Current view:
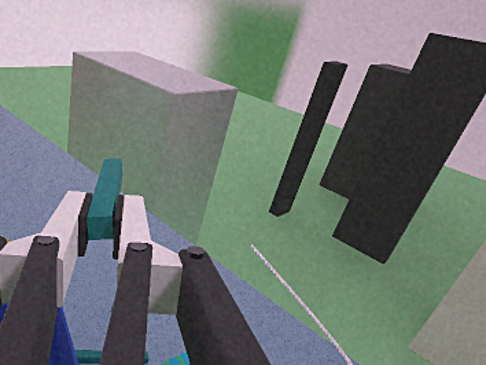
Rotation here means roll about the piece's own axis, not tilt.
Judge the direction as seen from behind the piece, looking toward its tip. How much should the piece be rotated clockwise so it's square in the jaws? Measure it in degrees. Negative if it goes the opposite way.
7
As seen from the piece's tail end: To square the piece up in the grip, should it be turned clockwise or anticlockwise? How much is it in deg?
Clockwise, 7°
